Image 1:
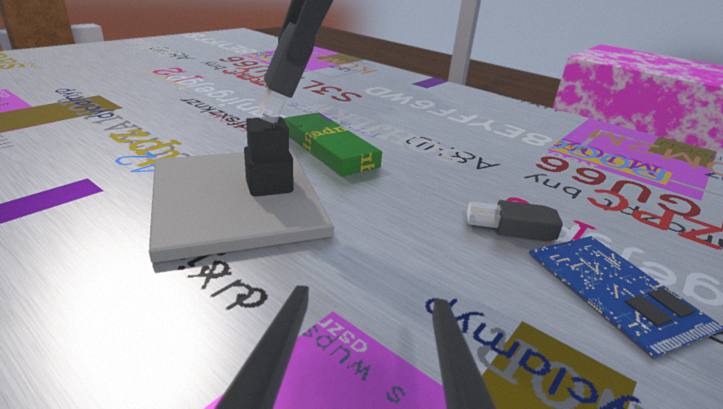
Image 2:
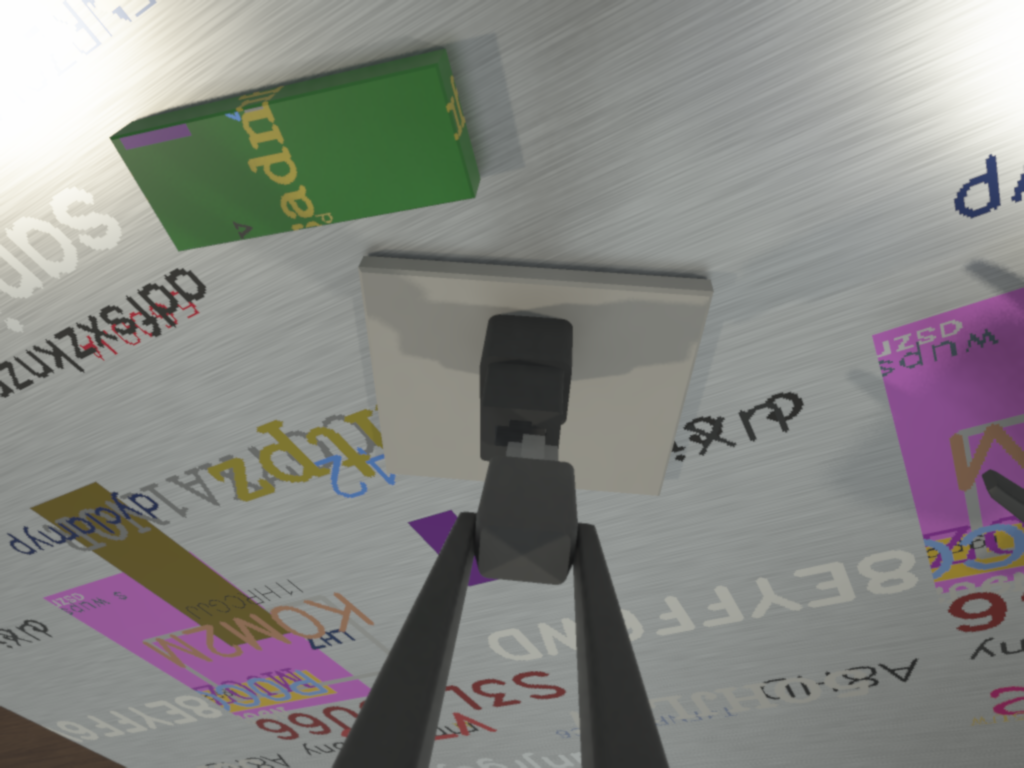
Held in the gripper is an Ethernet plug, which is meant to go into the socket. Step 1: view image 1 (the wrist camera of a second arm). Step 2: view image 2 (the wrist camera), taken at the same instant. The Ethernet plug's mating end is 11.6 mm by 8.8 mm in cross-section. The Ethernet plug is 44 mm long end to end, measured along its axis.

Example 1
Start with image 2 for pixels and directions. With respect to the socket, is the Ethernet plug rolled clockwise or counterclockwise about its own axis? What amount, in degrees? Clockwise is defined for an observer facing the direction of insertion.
1° clockwise

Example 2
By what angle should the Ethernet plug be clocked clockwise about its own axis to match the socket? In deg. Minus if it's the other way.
-1

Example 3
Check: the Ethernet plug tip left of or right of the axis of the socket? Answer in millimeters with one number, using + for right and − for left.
3

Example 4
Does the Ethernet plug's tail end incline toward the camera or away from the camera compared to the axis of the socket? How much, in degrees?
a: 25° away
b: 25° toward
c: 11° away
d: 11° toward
b

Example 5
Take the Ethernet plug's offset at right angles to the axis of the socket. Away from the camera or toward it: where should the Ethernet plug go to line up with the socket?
Toward it
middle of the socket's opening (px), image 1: (267, 123)
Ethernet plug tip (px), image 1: (265, 117)
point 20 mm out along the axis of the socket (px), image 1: (265, 83)
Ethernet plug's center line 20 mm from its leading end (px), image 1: (281, 79)
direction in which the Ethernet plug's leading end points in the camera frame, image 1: [-0.46, 0.83, 0.33]
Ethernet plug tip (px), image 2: (532, 456)
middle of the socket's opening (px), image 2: (519, 437)
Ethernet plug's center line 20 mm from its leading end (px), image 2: (529, 494)
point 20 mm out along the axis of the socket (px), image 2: (512, 503)
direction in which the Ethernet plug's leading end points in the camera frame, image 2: [0.06, -0.28, 0.96]
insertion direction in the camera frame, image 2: [0.08, -0.65, 0.75]
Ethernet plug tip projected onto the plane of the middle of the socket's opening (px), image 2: (533, 442)
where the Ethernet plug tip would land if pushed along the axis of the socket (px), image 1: (265, 126)

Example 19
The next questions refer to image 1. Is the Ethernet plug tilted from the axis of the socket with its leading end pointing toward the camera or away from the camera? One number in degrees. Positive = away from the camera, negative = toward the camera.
-4

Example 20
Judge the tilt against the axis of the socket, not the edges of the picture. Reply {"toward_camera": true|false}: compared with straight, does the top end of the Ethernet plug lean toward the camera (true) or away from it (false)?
{"toward_camera": false}
